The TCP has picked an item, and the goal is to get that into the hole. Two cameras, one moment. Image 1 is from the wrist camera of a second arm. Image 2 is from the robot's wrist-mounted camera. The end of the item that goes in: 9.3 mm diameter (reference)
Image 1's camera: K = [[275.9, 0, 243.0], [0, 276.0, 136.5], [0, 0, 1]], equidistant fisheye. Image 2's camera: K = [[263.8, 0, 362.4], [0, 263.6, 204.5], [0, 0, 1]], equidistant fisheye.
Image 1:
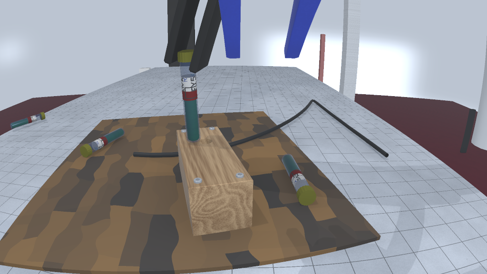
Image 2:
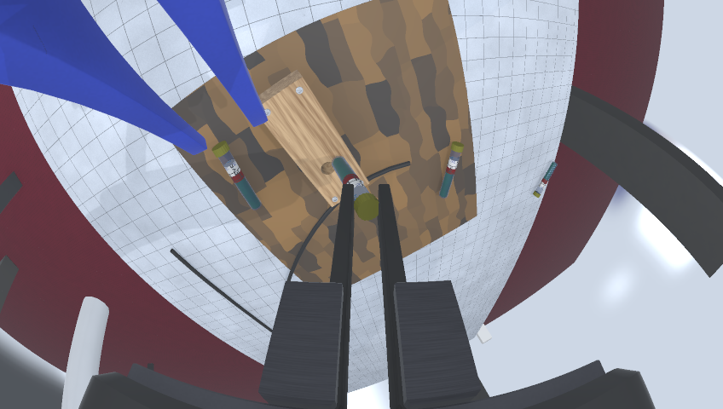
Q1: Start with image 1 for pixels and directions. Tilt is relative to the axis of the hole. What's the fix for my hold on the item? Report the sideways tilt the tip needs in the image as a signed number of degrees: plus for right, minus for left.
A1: -2°

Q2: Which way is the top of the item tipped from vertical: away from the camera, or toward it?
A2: toward

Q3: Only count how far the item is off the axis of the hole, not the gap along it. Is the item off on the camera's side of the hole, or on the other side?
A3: the camera's side

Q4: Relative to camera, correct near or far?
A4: Far

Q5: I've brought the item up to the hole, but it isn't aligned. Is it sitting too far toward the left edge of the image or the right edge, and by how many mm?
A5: The left edge, 7.7 mm
